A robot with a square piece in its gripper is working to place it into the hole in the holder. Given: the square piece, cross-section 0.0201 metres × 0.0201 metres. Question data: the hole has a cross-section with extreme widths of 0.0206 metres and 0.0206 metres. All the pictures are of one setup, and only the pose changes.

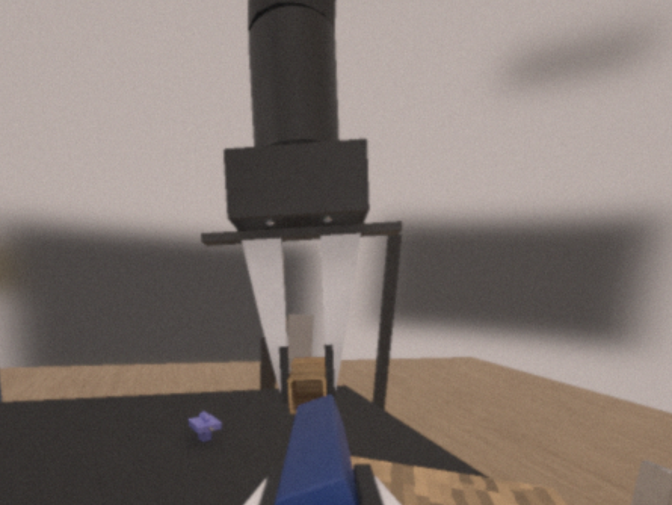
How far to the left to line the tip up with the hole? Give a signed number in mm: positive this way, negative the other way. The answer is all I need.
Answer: 8
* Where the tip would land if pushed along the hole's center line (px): (320, 394)

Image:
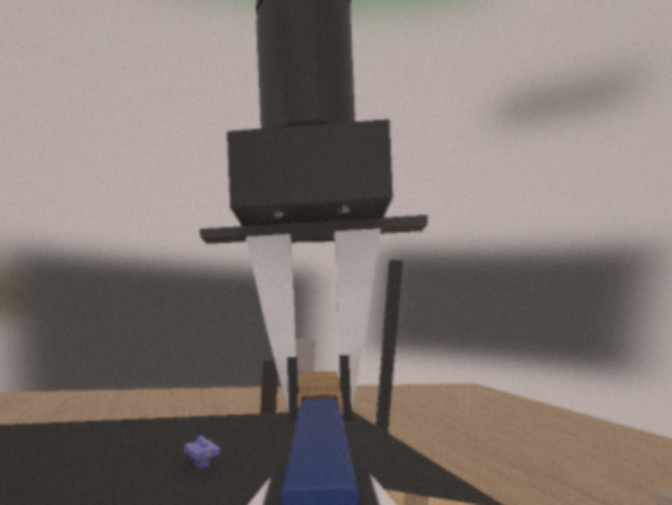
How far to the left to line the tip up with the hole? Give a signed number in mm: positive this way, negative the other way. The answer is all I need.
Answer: 0
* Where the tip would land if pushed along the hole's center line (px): (320, 413)

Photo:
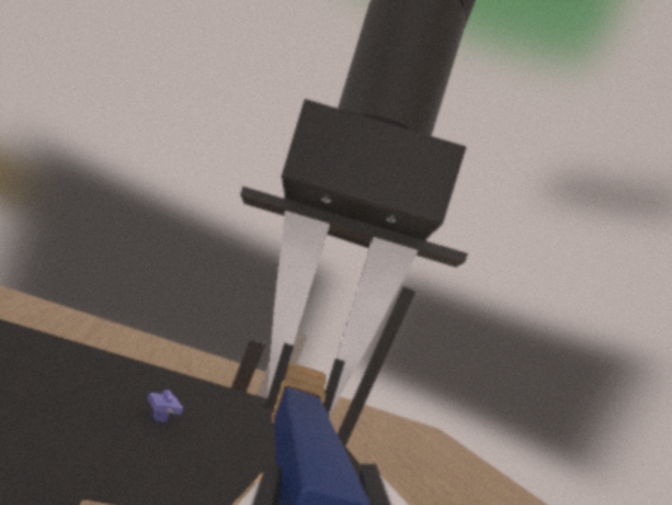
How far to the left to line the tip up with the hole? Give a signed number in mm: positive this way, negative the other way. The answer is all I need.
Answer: 0
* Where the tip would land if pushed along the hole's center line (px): (297, 407)

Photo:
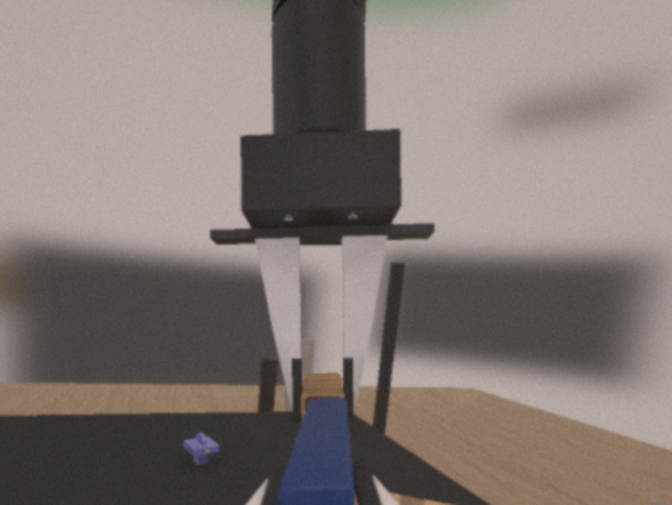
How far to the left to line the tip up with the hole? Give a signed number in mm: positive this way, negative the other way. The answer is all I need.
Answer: 3
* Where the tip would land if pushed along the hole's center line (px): (327, 410)

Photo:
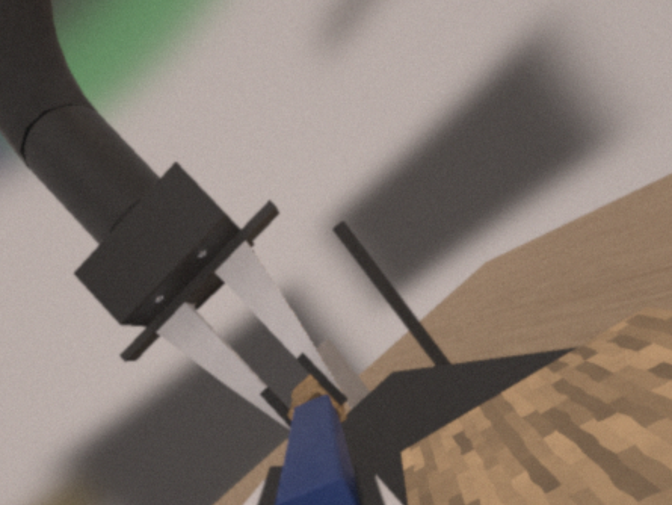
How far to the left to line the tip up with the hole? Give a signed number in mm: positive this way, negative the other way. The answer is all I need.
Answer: 0
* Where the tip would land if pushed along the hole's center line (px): (317, 412)

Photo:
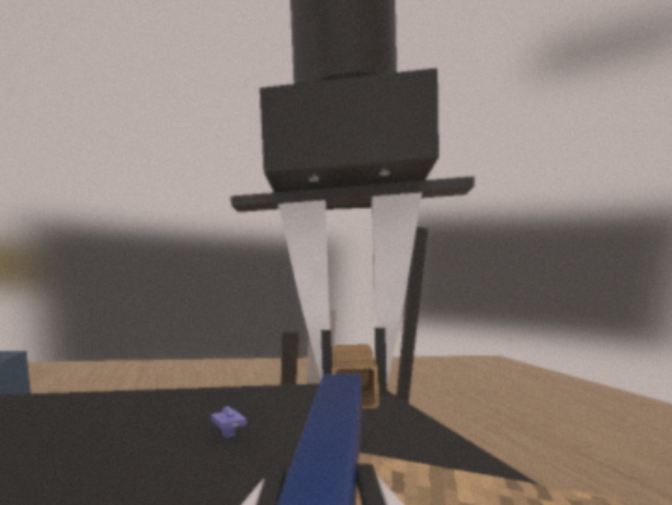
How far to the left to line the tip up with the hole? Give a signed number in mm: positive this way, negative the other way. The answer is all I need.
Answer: -7
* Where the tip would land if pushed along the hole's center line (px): (341, 387)

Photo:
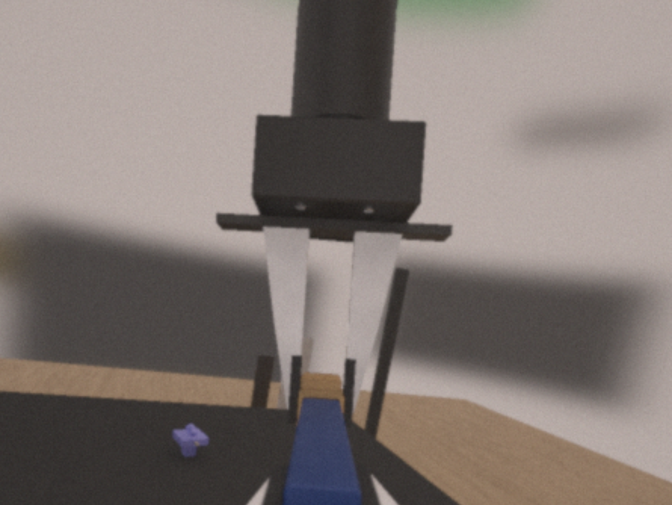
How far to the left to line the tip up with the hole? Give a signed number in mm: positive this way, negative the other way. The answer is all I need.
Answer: 0
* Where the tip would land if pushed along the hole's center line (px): (320, 416)

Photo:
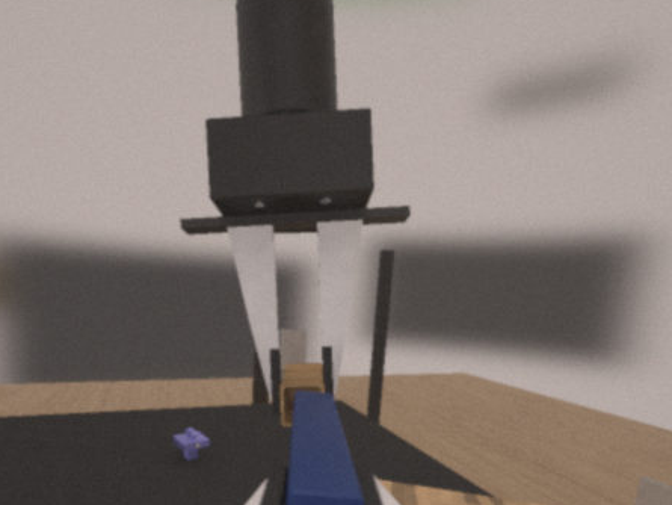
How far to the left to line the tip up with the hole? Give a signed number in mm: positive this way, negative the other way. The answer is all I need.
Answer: 5
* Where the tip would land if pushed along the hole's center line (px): (312, 405)
